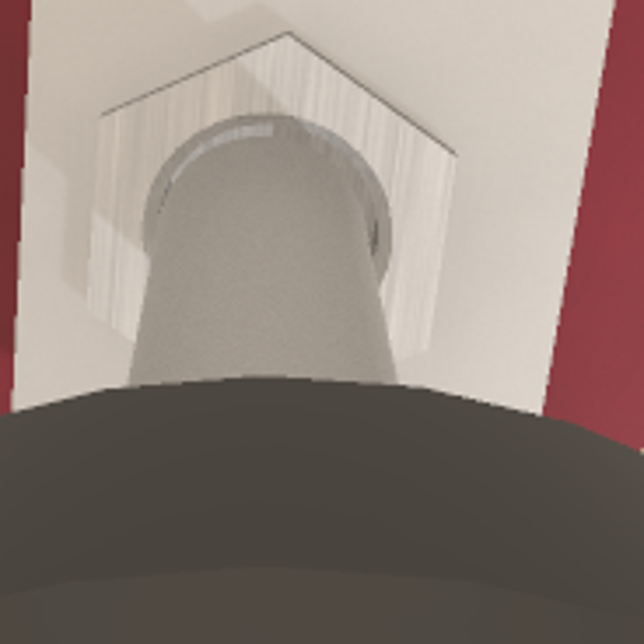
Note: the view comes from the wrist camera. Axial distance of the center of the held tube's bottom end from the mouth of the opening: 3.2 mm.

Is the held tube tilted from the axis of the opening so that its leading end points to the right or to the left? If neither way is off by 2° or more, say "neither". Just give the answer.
Left
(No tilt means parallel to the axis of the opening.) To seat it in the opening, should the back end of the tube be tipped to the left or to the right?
left
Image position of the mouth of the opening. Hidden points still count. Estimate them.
(266, 235)
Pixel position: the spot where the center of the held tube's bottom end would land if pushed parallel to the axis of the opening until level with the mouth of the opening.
(262, 229)
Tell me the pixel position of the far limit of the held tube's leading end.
(243, 329)
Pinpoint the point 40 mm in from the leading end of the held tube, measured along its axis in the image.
(262, 359)
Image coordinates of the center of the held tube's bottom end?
(261, 236)
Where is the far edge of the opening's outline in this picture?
(247, 336)
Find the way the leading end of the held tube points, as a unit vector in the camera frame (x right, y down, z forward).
[0.01, -0.35, 0.94]
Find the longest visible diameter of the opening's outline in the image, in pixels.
222 px
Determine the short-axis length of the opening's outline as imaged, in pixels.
209 px
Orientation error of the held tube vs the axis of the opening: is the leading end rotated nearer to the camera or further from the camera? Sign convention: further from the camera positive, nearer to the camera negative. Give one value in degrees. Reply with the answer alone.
-1
